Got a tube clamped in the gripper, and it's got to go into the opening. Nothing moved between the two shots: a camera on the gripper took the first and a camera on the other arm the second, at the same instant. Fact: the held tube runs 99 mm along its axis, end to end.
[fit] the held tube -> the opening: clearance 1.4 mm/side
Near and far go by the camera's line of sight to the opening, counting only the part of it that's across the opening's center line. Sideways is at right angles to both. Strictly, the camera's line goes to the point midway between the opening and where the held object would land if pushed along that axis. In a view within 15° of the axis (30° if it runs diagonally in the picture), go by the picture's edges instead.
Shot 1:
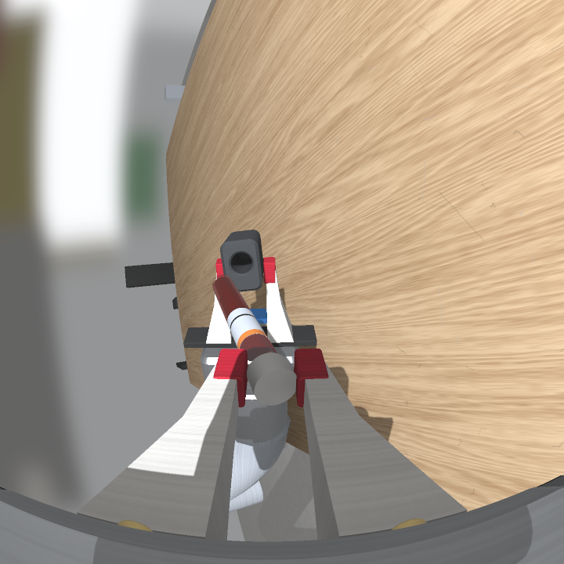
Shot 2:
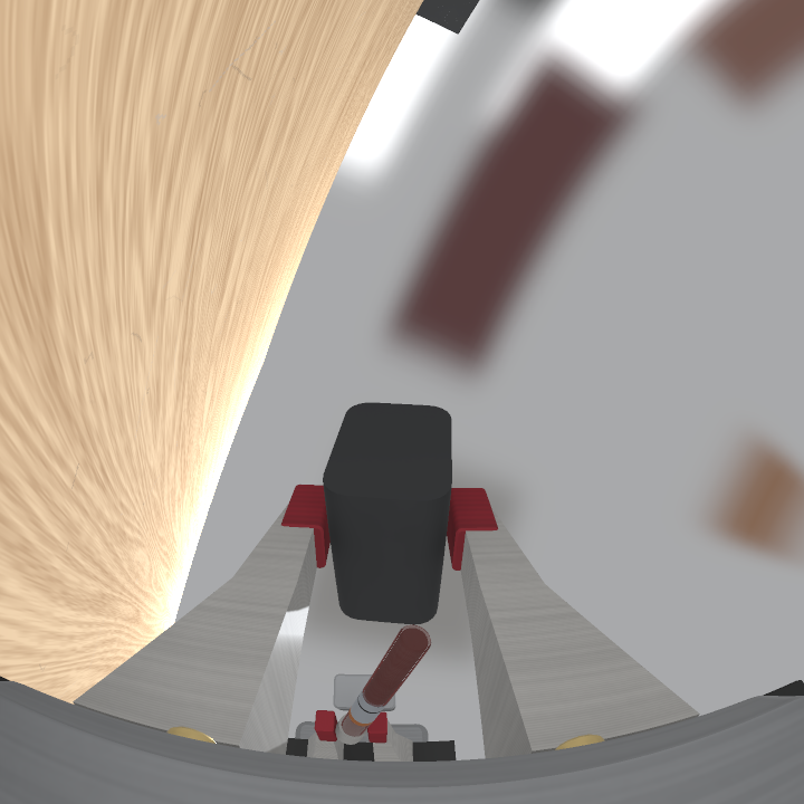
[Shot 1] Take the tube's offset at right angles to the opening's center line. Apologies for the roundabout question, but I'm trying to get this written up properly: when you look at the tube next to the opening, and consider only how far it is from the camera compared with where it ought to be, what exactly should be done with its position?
Move it closer to the camera
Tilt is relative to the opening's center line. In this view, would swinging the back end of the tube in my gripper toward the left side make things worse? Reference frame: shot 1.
No
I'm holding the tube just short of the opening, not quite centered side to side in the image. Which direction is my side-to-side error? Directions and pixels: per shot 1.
Leftward.
